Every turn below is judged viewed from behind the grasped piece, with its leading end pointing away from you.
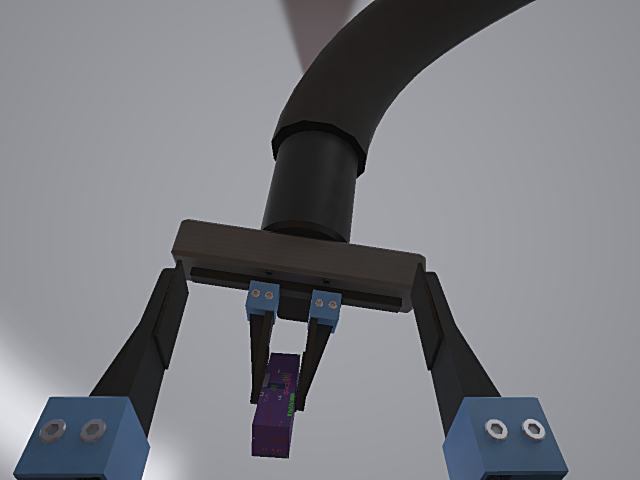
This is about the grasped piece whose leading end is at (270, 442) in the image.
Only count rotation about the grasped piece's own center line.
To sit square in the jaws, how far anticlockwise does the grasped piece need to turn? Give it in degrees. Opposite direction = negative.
5.3
